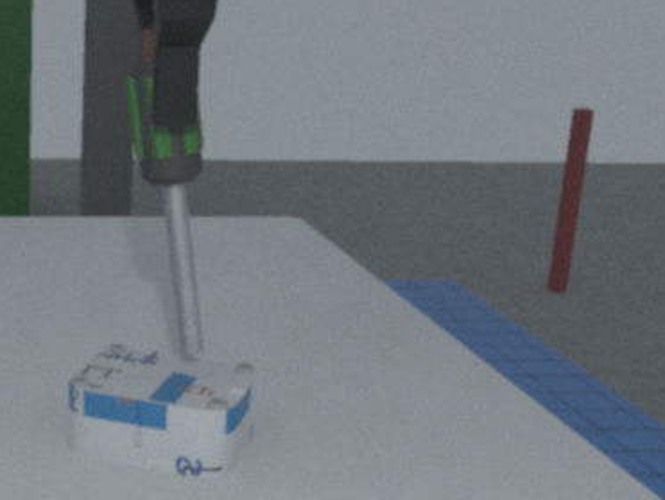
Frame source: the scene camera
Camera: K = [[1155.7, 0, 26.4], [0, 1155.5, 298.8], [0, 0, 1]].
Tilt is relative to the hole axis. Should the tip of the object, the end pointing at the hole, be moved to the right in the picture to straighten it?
No
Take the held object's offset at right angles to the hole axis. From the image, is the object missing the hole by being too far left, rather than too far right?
Yes
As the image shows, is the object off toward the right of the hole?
No
